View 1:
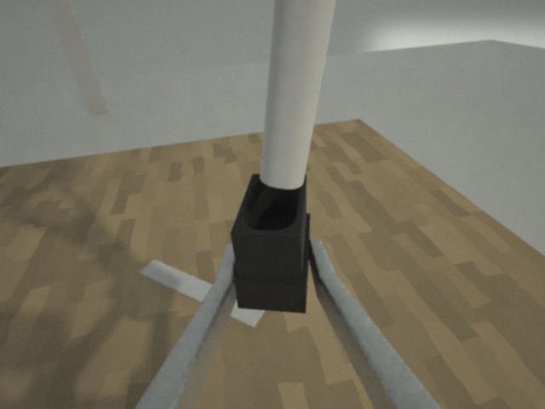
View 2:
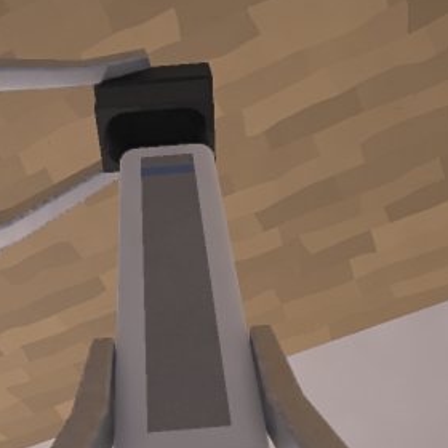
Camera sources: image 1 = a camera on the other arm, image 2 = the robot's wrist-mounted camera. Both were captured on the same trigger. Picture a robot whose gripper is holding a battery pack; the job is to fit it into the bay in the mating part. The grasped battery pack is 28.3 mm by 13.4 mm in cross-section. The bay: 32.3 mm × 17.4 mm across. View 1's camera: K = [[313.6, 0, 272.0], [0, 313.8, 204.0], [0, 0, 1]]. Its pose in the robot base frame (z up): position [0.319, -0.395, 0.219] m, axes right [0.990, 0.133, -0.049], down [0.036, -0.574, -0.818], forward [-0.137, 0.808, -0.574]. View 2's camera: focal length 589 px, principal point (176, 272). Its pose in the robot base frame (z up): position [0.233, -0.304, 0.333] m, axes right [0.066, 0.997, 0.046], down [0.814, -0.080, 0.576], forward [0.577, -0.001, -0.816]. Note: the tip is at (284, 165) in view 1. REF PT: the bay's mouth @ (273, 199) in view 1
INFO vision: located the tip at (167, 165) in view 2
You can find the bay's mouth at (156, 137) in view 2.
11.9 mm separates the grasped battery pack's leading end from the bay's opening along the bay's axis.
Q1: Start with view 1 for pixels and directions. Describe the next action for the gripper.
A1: Swing the battery pack's back end 9° left, pivoting on its tip. Move the battery pack 4.6 mm left and 1.9 mm closer to the camera. Then push it straight in.
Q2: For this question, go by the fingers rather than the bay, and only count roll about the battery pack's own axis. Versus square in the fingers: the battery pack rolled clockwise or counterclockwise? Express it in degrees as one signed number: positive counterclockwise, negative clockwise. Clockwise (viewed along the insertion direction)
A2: 0
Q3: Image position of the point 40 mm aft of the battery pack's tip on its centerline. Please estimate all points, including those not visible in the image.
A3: (302, 26)
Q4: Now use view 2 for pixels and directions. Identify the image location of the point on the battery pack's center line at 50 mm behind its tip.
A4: (177, 281)
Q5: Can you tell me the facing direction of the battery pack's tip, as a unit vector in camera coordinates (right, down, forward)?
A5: [-0.06, -0.69, 0.73]
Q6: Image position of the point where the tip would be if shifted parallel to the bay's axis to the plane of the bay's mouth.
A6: (166, 149)
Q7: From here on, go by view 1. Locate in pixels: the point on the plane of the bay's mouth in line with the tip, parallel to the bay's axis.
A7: (285, 195)
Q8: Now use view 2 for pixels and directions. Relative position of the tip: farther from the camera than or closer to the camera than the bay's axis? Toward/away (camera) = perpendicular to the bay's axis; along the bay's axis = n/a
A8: Farther
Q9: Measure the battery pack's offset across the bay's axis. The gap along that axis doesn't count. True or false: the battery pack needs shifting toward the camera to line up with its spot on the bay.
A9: True
